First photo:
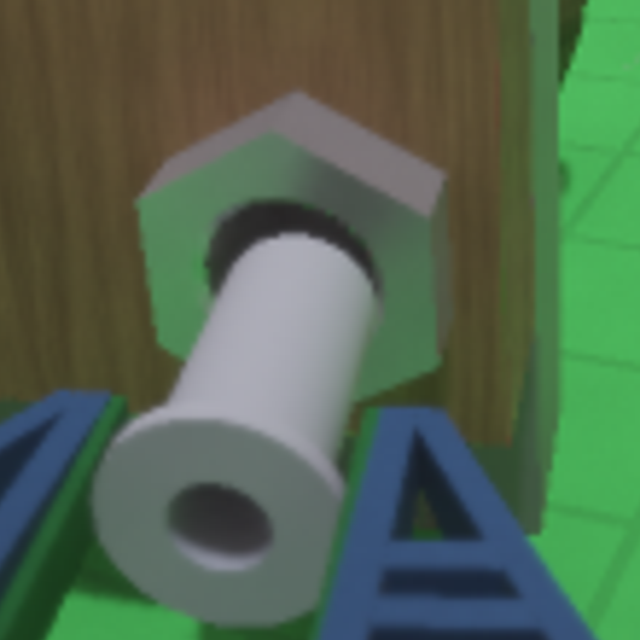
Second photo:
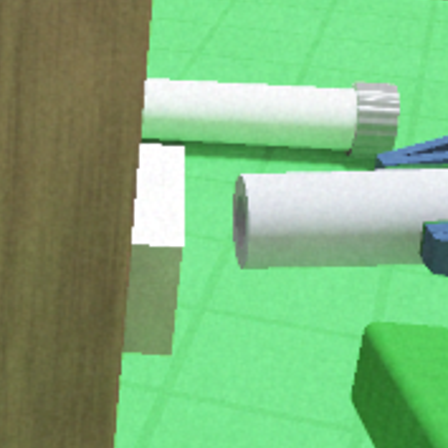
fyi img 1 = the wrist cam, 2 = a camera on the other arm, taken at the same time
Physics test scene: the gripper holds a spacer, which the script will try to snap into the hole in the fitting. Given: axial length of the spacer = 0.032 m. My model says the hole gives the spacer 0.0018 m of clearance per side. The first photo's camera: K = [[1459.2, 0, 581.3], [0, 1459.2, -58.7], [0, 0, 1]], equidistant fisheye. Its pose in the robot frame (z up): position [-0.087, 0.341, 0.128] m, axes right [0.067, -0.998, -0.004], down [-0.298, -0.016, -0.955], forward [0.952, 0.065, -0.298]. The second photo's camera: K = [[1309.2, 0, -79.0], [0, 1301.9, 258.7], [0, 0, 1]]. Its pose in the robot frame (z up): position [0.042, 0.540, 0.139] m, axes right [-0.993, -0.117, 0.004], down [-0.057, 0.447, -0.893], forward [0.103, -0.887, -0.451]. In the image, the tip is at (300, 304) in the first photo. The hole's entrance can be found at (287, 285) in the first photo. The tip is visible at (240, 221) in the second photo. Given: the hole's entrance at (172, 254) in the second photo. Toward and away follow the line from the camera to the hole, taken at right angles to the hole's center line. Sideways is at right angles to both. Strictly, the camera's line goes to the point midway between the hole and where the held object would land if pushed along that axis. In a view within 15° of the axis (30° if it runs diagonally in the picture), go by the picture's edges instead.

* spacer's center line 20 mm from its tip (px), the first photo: (253, 430)
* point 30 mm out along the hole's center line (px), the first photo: (189, 482)
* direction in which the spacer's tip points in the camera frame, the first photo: [0.00, -0.24, 0.97]
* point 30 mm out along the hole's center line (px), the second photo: (398, 268)
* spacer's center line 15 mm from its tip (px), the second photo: (351, 219)
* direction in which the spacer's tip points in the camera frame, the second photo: [-1.00, 0.02, 0.07]
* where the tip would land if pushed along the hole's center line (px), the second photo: (173, 218)
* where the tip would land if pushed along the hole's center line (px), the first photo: (324, 253)
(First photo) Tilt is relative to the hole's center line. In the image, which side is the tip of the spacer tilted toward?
Left
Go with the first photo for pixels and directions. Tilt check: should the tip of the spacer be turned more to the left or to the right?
right
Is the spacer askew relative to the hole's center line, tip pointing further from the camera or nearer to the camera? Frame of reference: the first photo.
further
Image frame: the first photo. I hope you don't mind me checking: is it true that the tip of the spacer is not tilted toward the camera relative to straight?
Yes
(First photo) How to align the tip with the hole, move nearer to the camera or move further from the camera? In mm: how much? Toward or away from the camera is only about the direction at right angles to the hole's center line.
5 mm further
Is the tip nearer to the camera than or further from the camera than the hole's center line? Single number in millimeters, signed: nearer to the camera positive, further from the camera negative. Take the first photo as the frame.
5
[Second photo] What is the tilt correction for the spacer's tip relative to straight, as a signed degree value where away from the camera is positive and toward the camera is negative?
+3°
